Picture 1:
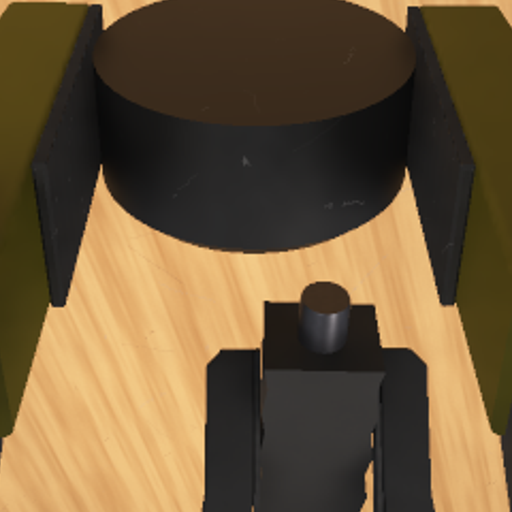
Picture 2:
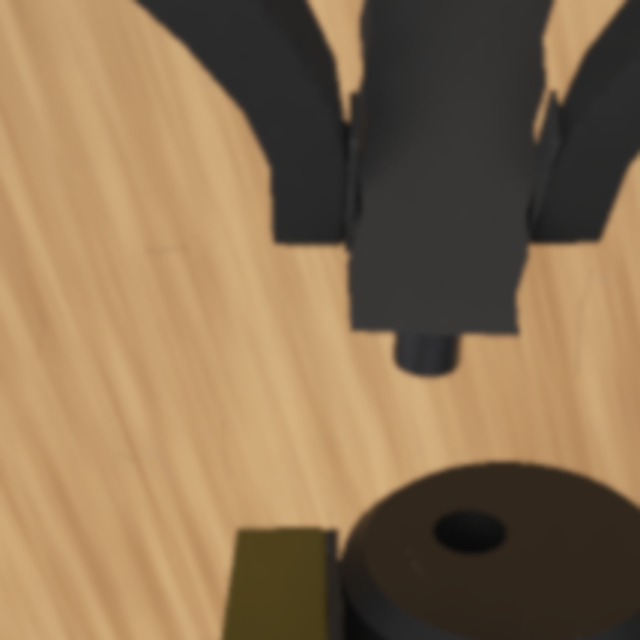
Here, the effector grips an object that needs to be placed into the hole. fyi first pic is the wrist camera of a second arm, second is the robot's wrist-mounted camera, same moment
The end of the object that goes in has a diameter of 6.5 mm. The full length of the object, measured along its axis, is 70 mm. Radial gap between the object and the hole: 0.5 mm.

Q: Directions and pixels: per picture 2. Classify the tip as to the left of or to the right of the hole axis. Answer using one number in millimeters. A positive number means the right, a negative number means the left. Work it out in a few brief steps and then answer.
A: Tip at (426, 361), hole at (469, 532)
Gap along the axis ≈ 20.1 mm
Pushed straight in, it lands at (419, 533)
Its miss has a component of 50.1 px to the left
Scale that way ≈ 10.12 px/mm
Offset = 50.1 / 10.12 = 5.0 mm
Final answer: -5.0
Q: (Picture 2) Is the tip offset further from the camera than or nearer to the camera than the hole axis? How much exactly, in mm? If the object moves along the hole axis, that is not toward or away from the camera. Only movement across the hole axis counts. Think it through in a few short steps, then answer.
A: Picture 2: tip at (426, 361), hole at (469, 532)
Picture 1: tip at (325, 297), hole at (290, 161)
Let g be the gap along the axis, d the offset away from picture 2's camera, and s the offset to the right in picture 2
s ≈ -4.9 mm
In picture 2 it looks 15.6 mm out along the axis: 0.8 g + 0.6 d + 0.01 s = 15.6
In picture 1 it looks 17.1 mm out along the axis: 0.85 g - 0.53 d + 0.07 s = 17.1
Solving: g = 20.1 mm, d = -0.7 mm
Final answer: 0.7 mm nearer
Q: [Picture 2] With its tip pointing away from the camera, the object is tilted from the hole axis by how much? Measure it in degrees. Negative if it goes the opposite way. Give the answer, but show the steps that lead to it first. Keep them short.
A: If it were straight, the object would be seen about 58° from end-on
It's seen about 59° from end-on
Its back end leans 59 - 58 = 1° further from the camera, so its tip points nearer to the camera
Final answer: -1
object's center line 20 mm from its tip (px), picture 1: (314, 408)
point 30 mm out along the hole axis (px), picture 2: (484, 266)
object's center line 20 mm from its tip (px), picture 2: (441, 163)
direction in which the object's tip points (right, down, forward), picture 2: [-0.04, 0.81, 0.59]
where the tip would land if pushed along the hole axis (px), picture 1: (332, 162)
